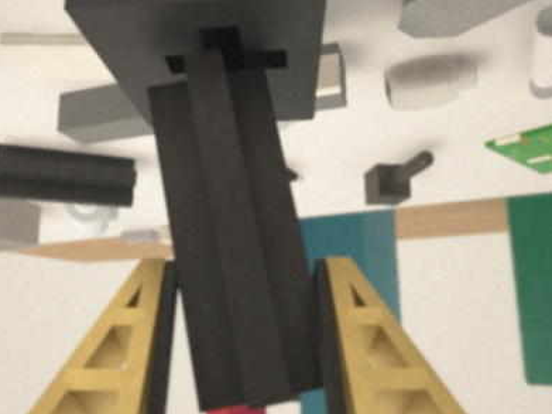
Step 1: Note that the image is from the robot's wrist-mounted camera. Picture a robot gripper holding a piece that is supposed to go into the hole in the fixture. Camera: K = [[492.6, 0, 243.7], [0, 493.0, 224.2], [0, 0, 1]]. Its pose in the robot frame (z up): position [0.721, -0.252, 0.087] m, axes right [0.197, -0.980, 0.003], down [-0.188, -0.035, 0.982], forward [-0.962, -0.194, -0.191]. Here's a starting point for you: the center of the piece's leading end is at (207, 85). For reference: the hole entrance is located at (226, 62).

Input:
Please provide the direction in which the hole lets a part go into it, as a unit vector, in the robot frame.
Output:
[0.00, 0.00, -1.00]
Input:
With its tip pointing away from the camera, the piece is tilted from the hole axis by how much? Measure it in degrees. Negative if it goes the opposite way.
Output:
2.9
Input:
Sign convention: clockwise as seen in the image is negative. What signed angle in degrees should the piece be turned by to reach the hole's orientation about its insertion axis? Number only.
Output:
5.1
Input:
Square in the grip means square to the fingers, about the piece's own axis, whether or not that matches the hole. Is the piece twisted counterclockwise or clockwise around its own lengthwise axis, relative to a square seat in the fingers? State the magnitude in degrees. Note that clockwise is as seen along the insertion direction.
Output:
0.2 degrees counterclockwise
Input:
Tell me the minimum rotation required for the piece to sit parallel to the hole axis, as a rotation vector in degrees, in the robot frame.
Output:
[-10, -4, 0]
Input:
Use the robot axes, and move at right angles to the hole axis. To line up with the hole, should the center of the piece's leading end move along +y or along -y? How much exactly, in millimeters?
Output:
3.8 mm -y
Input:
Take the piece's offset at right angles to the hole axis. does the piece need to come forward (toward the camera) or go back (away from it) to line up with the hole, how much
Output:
forward, 3.8 mm
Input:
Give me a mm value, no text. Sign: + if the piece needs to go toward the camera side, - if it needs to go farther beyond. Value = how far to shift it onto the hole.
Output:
3.8
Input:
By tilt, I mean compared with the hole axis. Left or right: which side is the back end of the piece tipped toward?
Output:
Right
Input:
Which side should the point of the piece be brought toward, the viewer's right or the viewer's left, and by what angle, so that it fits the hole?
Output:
The viewer's right, 10.6°
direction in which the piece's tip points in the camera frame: [-0.19, -0.96, 0.23]
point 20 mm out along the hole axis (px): (226, 148)
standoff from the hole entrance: 3.7 mm
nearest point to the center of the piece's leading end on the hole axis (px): (226, 77)
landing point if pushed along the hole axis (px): (207, 70)
